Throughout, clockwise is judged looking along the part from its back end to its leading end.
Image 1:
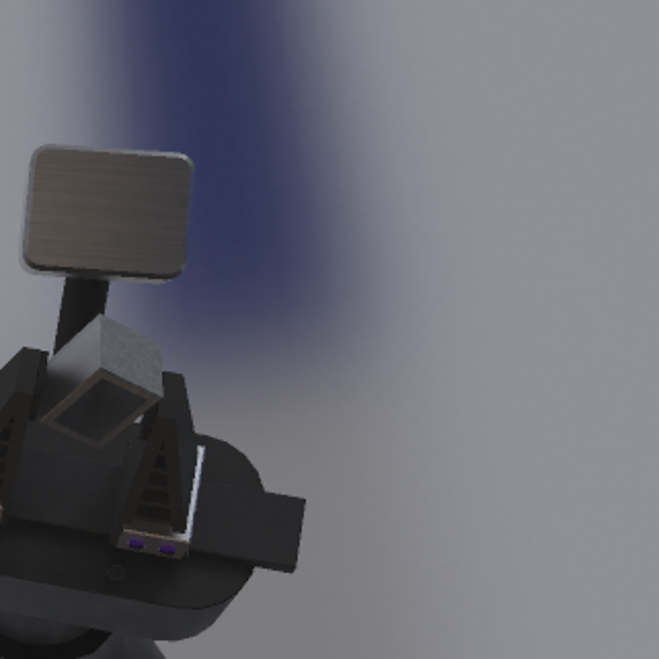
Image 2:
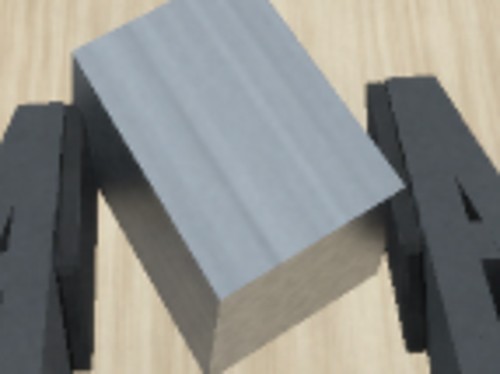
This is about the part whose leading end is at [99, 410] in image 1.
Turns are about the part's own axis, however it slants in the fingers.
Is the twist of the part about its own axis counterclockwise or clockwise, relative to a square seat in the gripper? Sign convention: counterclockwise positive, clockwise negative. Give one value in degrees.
+29
